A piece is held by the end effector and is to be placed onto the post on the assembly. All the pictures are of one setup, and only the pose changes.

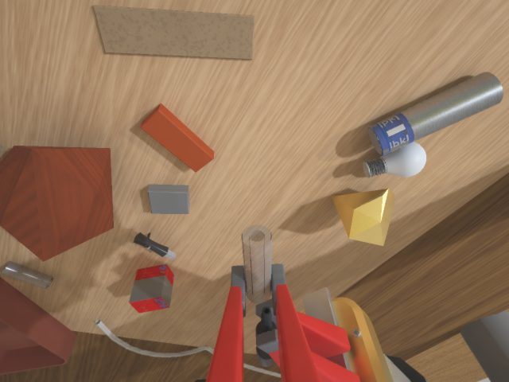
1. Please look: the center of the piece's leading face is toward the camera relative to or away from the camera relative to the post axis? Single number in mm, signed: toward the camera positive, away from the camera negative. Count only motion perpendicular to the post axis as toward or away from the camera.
-2.7
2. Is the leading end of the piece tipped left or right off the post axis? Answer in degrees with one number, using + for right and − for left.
0
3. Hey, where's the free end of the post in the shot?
(266, 310)
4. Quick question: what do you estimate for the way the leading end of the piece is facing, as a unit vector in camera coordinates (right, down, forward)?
[0.03, 0.79, 0.61]

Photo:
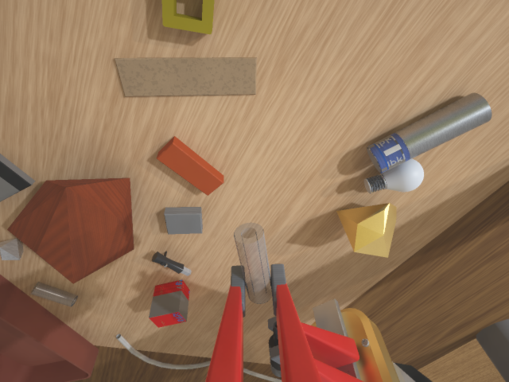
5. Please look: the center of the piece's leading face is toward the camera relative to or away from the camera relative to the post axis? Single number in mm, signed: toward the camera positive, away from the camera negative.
0.0
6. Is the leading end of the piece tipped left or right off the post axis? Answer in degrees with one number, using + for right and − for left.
3
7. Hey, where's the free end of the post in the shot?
(277, 325)
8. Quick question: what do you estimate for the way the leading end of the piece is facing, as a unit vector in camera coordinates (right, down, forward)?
[0.13, 0.82, 0.56]

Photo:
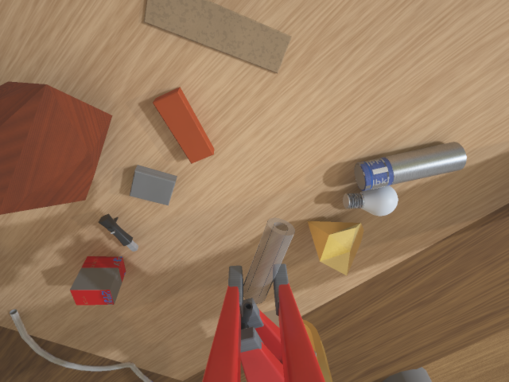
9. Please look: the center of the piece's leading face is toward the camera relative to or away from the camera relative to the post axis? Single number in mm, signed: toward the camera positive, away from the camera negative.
0.0
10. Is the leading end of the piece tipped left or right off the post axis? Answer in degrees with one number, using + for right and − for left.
-1
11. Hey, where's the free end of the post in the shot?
(248, 306)
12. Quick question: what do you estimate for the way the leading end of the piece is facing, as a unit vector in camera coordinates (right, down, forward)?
[-0.29, 0.86, 0.42]

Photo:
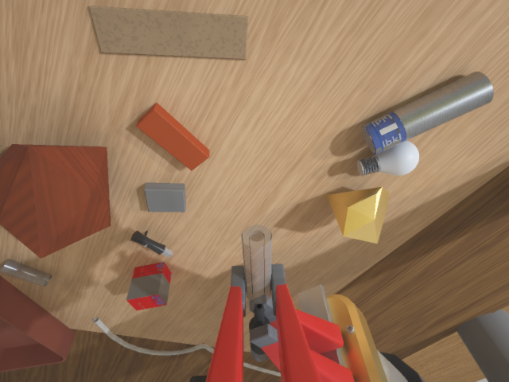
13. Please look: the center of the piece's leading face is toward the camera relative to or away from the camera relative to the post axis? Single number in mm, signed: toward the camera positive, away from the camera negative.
0.0
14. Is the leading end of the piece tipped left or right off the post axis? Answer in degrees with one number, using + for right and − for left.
0
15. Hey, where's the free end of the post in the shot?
(259, 305)
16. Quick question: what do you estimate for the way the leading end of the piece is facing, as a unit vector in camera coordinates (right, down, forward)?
[0.03, 0.79, 0.61]

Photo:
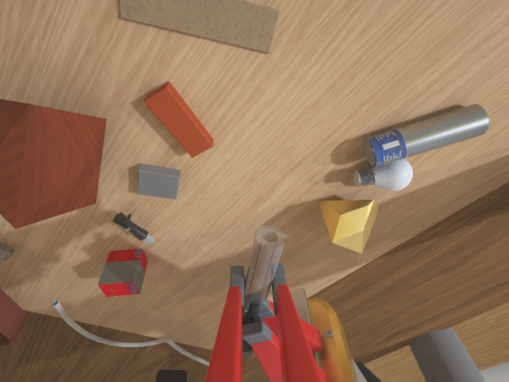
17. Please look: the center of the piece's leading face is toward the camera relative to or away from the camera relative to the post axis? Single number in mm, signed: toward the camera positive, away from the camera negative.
0.3
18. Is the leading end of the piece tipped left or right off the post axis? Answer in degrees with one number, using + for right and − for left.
0
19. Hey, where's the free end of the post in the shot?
(255, 301)
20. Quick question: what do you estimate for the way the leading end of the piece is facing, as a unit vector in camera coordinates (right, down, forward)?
[-0.14, 0.78, 0.60]

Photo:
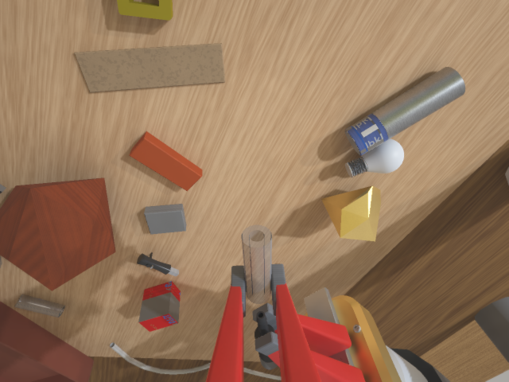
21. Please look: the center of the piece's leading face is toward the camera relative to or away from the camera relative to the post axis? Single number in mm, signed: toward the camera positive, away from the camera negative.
0.8
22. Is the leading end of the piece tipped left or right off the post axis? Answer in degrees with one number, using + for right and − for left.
-5
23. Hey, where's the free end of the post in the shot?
(260, 315)
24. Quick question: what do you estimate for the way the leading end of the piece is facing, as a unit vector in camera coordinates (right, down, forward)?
[0.03, 0.79, 0.61]

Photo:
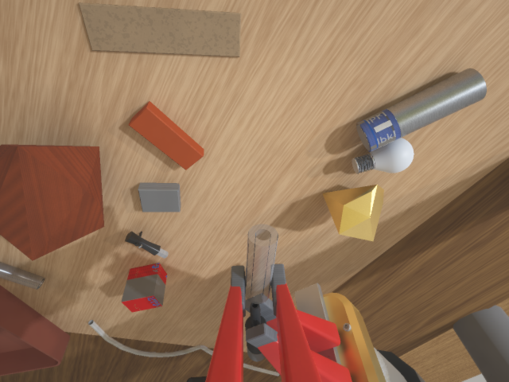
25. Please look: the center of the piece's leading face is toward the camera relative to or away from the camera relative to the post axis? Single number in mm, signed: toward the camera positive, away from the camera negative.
-0.3
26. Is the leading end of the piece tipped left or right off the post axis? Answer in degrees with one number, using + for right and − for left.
-5
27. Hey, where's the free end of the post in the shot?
(254, 305)
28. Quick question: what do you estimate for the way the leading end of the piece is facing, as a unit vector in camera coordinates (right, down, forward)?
[-0.05, 0.80, 0.60]
